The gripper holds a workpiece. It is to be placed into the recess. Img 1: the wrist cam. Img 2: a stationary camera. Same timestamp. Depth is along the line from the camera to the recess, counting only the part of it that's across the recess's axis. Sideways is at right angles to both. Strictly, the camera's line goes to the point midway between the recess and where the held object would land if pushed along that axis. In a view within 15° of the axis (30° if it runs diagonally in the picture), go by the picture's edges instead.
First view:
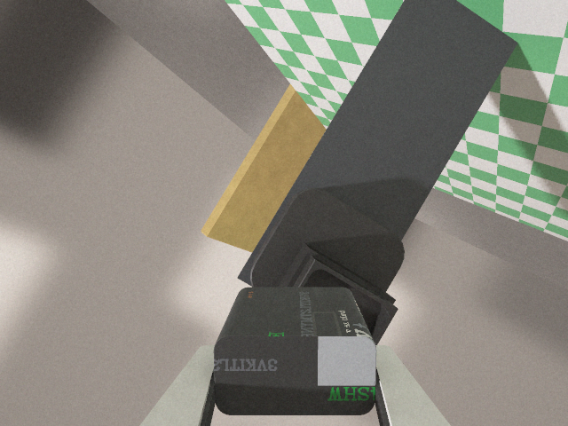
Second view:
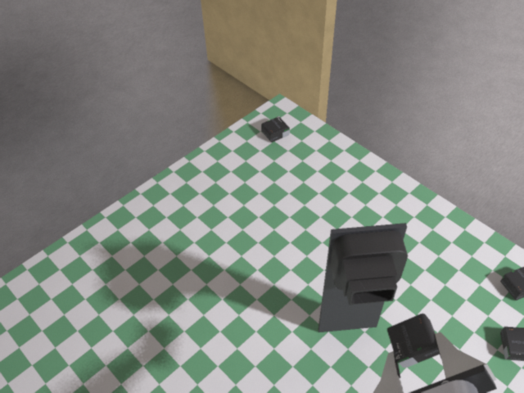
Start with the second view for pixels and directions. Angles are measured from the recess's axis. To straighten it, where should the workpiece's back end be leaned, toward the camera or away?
It should be leaned away from the camera.

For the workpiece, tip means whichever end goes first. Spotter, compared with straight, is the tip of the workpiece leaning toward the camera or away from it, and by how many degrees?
Away from the camera, 7°

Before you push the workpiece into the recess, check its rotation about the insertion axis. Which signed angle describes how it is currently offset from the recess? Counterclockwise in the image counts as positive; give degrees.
+31°

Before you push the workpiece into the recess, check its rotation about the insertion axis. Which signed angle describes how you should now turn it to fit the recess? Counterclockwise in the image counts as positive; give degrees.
-31°

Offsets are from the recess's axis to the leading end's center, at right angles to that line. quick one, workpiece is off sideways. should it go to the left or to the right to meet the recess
to the left

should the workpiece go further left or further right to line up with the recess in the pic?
further left

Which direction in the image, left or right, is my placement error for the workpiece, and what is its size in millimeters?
Right, 21 mm

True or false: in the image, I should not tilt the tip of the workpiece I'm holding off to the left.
True

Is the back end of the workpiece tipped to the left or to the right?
right

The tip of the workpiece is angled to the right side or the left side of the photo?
It is angled to the left side.
